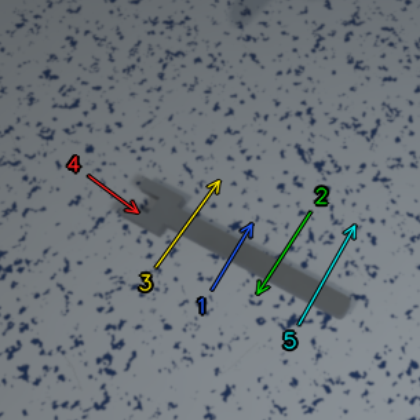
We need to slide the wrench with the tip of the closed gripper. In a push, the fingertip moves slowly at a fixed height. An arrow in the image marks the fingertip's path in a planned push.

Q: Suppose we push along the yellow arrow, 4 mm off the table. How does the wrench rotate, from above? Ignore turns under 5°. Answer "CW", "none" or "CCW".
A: CW
